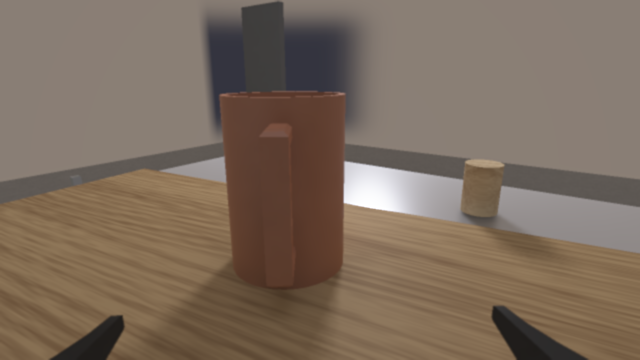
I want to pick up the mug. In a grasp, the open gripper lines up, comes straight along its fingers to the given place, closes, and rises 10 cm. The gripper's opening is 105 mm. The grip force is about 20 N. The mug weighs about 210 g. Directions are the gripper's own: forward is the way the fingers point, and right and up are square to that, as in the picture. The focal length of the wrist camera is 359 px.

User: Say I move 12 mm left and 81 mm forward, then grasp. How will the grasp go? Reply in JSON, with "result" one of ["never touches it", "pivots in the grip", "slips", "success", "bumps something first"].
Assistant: {"result": "success"}

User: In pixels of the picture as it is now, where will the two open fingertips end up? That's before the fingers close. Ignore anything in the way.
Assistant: [179, 215] and [388, 211]

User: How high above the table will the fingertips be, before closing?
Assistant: 45 mm

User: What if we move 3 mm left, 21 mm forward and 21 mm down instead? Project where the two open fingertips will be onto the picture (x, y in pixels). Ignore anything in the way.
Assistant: [154, 332] and [448, 324]
